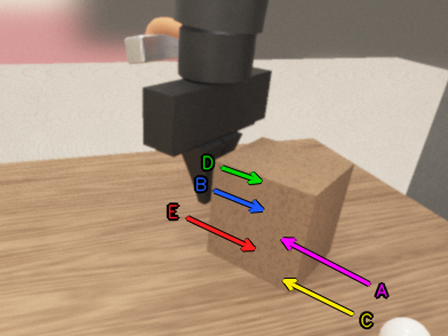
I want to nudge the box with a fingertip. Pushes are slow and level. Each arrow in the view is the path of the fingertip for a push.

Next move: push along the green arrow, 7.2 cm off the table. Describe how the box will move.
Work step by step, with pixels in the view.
The push goes from (222, 167) to (259, 181).
In the view, it goes mostly right.
The center of mass is at (276, 209). Projected to the push's height, it's at (280, 188).
The push's line passes through the center of mass.
Pushing right, through the center of mass, slides it with almost no turn.
Answer: It slides along with almost no turn.
